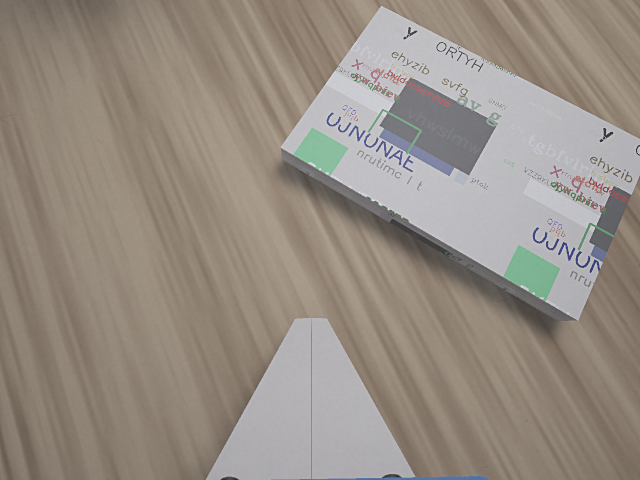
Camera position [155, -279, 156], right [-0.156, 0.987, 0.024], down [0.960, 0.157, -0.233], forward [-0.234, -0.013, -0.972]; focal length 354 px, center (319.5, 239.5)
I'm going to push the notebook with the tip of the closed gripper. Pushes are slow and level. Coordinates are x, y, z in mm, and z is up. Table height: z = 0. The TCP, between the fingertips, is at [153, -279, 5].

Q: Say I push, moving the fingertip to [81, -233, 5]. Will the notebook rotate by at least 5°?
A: No.
